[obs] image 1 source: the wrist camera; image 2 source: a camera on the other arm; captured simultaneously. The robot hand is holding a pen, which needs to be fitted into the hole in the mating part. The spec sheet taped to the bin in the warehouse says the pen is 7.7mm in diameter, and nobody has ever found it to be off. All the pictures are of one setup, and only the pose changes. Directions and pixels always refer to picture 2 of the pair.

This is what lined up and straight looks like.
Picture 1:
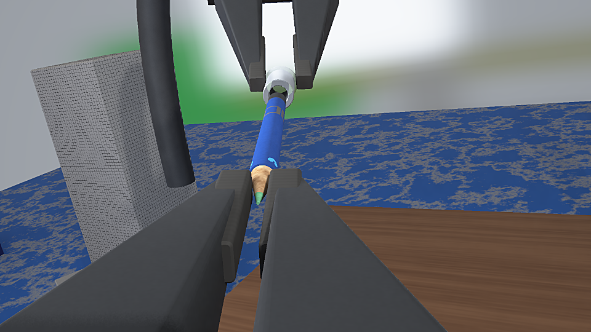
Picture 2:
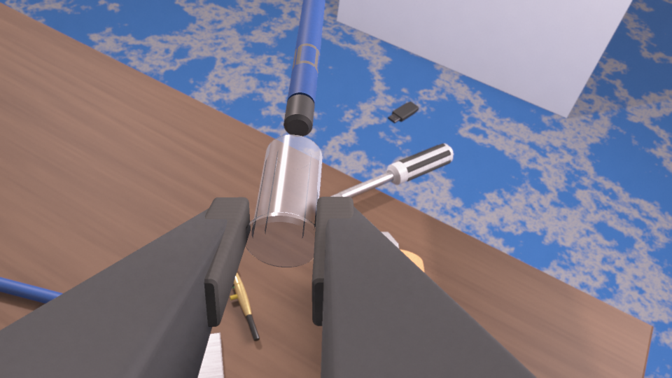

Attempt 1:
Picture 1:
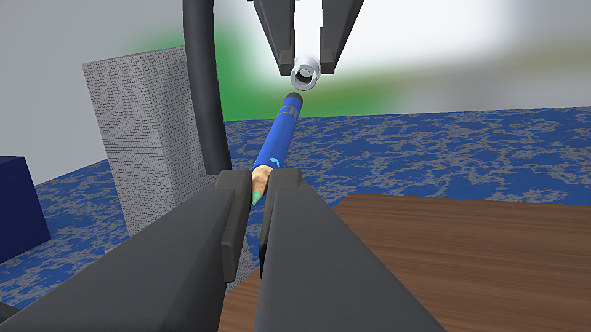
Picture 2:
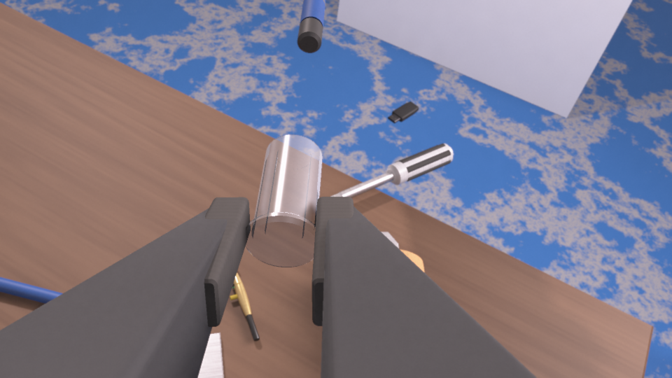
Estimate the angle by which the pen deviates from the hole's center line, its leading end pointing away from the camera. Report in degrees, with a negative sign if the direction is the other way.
0
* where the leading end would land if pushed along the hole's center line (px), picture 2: (294, 155)

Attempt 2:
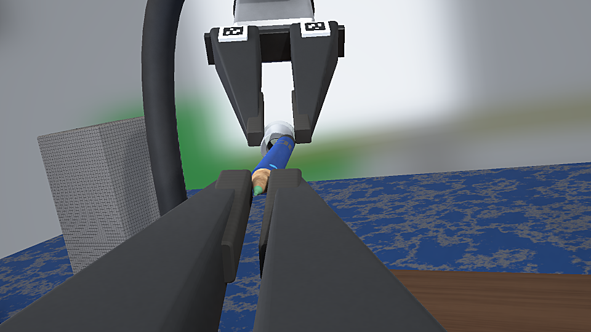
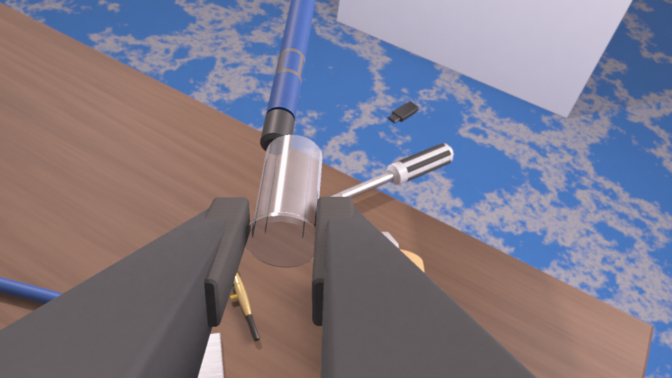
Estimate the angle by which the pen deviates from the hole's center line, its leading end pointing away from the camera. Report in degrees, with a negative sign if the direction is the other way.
4
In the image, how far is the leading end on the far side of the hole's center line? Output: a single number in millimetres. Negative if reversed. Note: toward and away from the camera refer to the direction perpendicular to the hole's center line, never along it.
-1.5
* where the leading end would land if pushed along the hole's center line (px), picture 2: (274, 147)

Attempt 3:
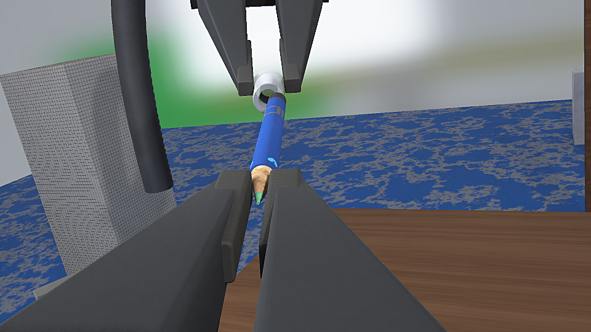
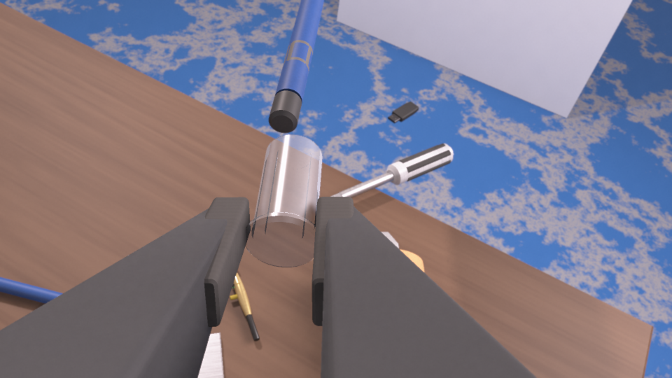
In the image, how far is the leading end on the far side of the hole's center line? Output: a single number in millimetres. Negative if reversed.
-0.8
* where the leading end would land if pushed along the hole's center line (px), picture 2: (278, 150)
